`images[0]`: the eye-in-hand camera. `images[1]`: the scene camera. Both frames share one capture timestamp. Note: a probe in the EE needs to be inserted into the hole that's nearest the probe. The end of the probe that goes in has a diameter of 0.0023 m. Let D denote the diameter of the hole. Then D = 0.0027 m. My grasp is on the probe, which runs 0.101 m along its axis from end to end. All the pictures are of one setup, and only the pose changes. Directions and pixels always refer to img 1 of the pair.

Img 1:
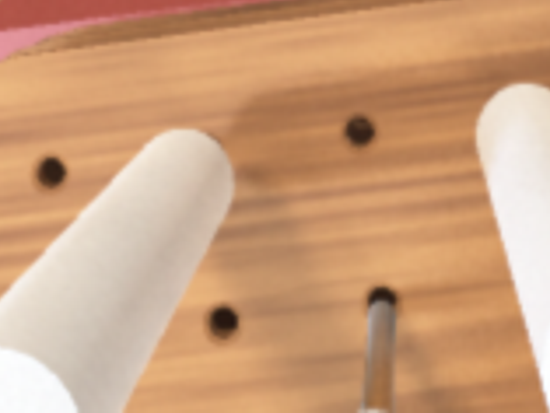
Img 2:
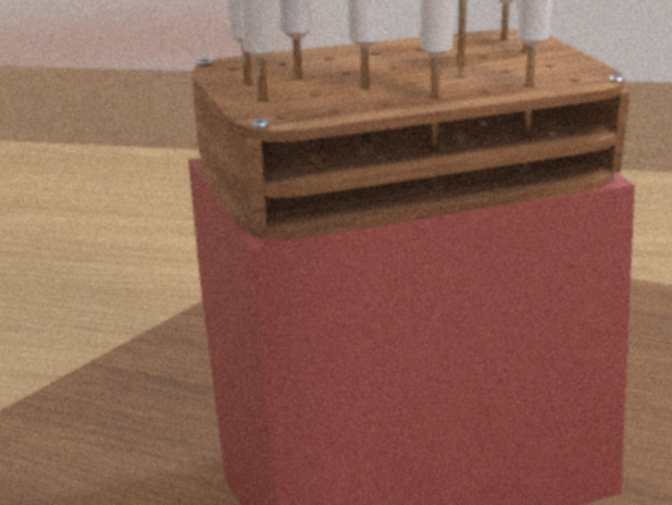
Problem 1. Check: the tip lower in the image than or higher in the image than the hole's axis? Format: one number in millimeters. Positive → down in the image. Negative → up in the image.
0.0
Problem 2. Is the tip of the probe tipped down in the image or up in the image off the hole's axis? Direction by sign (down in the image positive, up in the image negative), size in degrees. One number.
0
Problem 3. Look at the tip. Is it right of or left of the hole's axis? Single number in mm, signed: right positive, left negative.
0.0
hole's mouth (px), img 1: (382, 304)

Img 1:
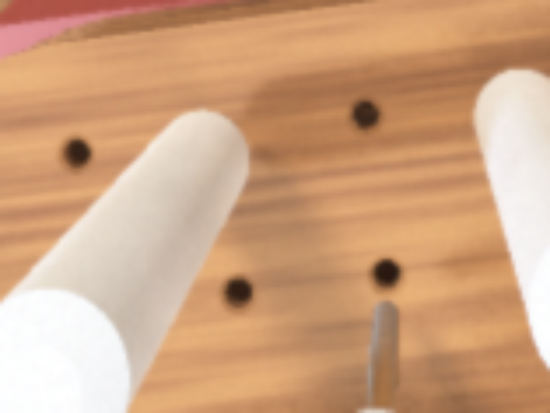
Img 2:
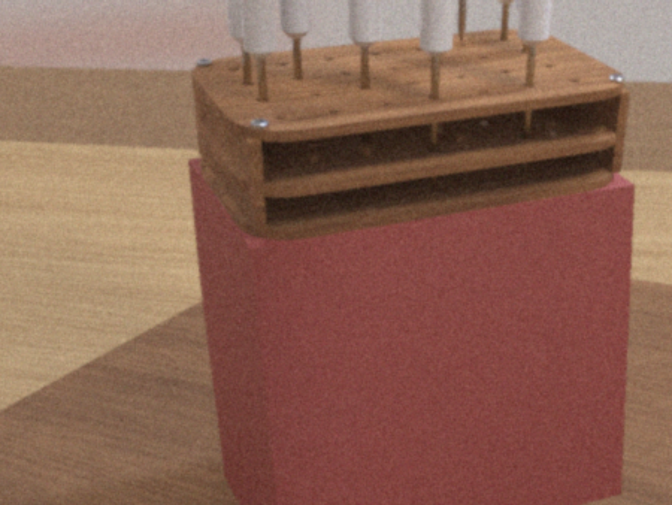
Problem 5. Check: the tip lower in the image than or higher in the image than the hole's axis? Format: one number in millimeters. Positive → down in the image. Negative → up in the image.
-0.1
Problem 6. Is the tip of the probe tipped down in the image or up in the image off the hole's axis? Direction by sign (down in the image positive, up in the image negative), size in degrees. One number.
0
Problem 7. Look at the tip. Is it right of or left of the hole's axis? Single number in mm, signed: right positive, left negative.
+0.1
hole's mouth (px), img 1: (387, 275)

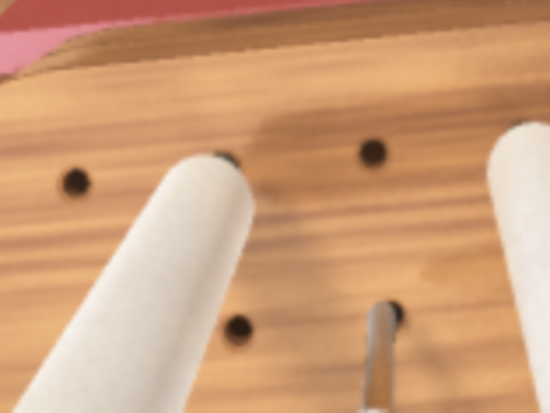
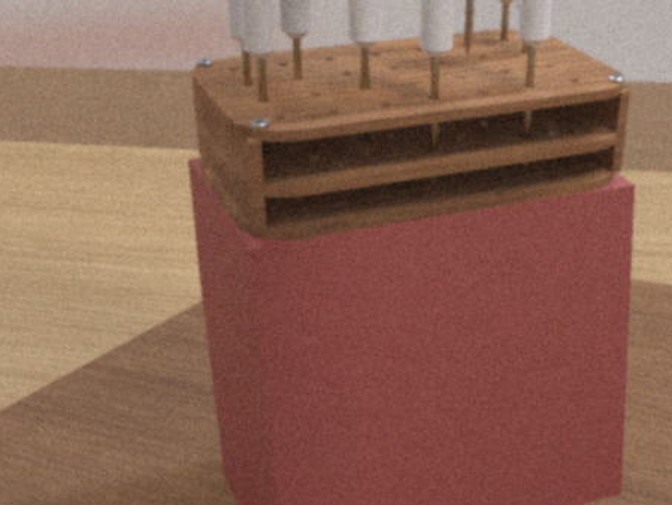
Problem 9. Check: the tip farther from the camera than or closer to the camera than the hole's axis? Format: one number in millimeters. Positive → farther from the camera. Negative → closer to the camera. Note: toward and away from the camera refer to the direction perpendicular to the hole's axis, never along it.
-3.2
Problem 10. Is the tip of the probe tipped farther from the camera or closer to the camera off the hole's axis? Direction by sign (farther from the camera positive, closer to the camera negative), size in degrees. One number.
+2
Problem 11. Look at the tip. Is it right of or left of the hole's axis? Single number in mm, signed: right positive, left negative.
-0.9
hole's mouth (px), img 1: (391, 318)

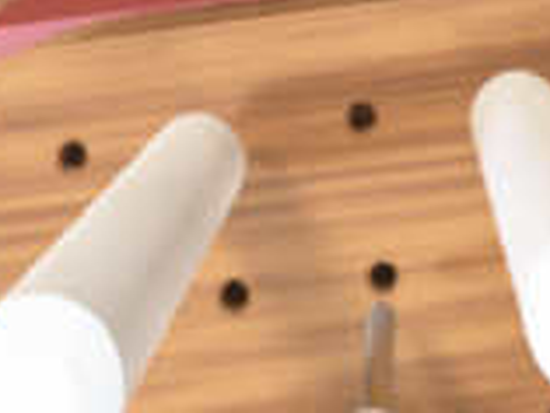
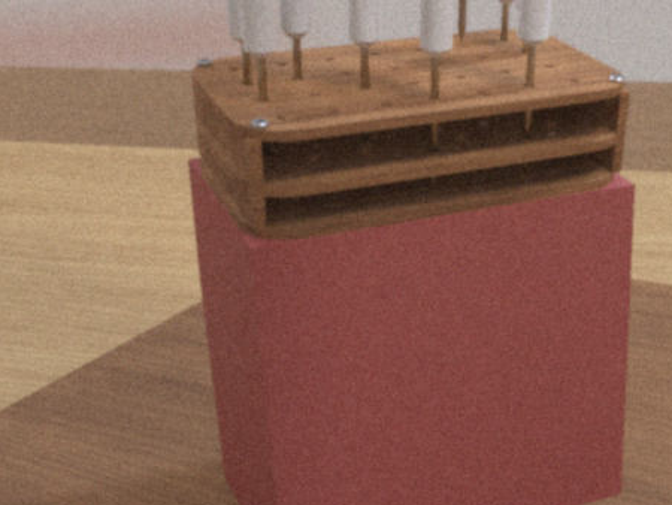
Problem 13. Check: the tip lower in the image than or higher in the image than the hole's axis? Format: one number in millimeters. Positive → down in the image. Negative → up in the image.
-0.2
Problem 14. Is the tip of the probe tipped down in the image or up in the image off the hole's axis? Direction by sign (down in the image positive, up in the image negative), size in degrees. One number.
0
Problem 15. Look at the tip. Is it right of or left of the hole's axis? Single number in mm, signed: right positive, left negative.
0.0
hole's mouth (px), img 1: (383, 278)

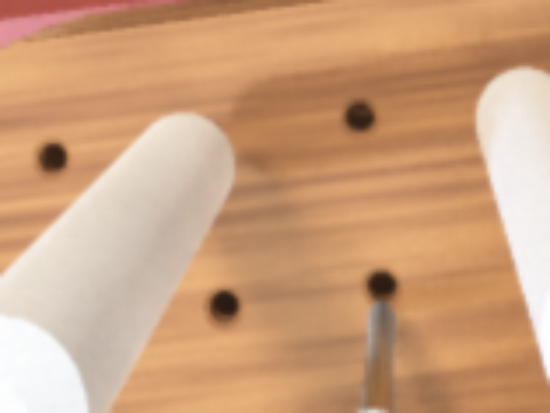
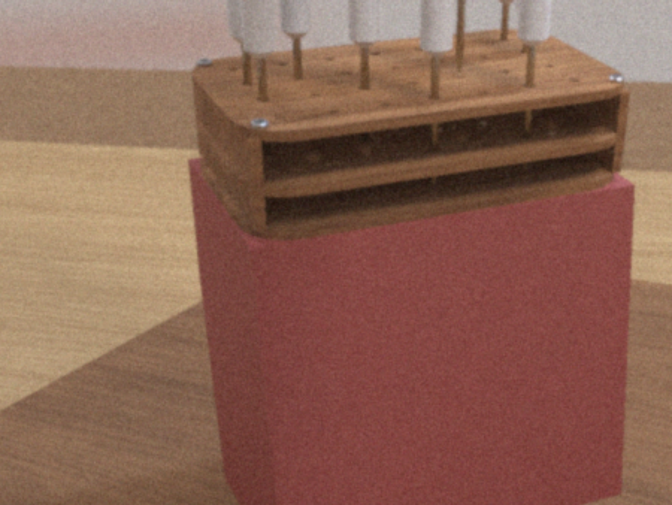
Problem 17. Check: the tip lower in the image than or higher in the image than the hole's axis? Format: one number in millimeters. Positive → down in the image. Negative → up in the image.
+1.2
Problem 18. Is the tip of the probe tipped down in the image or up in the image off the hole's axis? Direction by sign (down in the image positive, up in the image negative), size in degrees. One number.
0
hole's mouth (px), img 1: (382, 288)
